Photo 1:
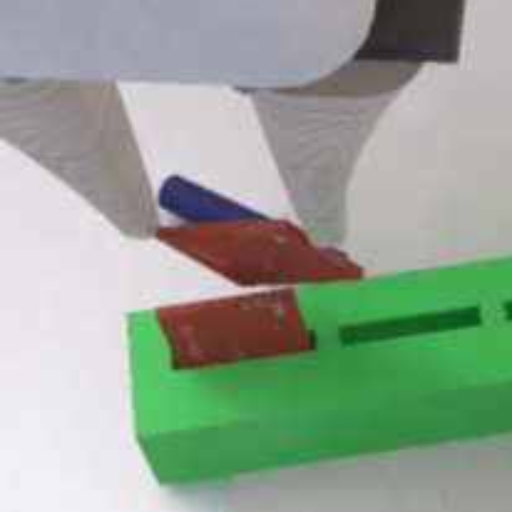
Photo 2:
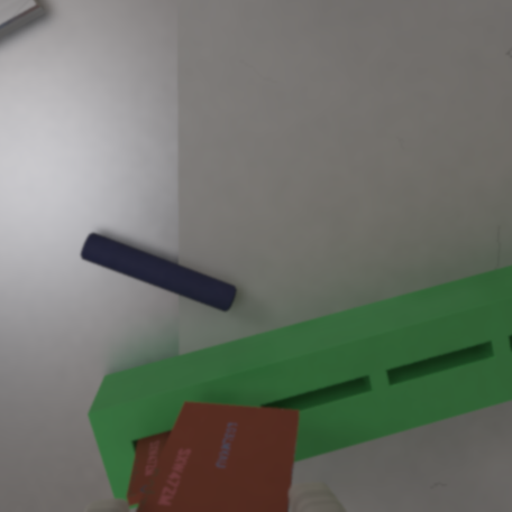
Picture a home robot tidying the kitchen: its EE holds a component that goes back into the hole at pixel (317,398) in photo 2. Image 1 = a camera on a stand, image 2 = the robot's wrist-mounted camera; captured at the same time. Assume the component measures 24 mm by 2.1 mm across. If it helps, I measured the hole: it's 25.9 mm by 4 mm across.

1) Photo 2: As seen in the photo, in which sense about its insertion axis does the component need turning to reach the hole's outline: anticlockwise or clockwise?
anticlockwise
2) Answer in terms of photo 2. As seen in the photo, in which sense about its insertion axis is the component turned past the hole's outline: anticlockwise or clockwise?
clockwise
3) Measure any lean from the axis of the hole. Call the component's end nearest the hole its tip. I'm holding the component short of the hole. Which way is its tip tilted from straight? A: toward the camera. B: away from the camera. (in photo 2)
A
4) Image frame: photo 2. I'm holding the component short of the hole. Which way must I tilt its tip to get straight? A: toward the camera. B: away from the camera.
B
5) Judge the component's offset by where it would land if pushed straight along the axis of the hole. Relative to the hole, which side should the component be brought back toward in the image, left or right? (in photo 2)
Right
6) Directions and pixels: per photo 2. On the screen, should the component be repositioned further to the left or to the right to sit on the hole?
It should be repositioned further to the right.
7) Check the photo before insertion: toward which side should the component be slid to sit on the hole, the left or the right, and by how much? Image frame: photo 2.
The right, 16 mm
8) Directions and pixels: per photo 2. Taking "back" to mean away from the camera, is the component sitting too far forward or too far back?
too far forward
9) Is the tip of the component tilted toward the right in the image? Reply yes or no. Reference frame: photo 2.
yes
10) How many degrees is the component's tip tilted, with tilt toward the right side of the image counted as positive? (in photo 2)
18°
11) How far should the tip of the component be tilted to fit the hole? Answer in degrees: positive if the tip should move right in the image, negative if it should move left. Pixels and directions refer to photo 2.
-18°
